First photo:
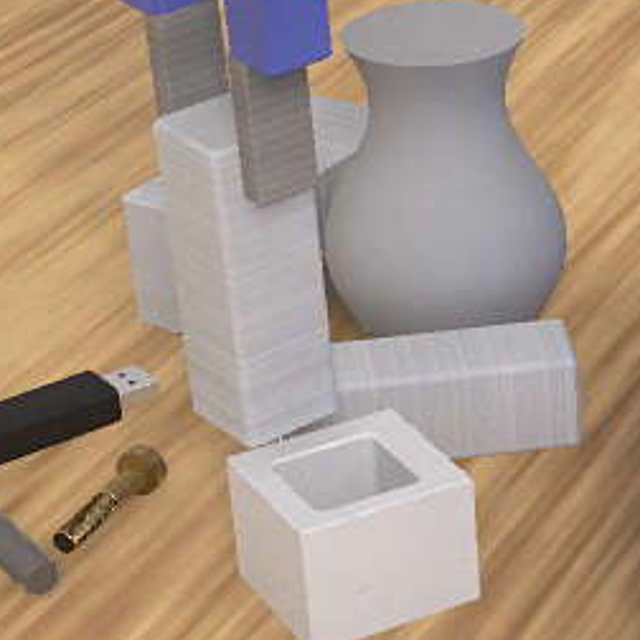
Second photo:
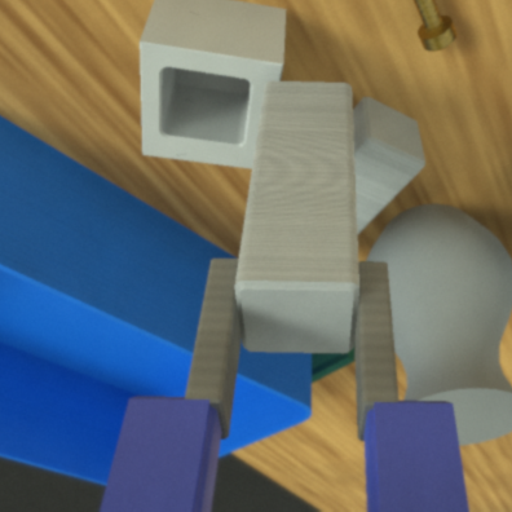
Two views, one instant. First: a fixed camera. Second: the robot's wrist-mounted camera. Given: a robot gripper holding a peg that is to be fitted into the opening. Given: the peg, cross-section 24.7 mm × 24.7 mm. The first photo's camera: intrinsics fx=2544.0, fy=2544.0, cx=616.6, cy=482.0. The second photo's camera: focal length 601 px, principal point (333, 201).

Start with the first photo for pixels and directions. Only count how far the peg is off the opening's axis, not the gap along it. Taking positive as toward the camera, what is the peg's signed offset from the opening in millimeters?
-25.9 mm
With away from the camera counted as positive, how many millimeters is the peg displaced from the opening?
25.9 mm
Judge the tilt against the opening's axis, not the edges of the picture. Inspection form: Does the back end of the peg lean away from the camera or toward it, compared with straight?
The back end leans 3° toward the camera.
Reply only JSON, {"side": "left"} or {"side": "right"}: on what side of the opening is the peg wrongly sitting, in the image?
{"side": "left"}
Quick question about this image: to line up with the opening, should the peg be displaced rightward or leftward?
It should be displaced rightward.
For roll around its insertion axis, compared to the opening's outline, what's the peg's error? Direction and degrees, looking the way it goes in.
Counterclockwise 10°
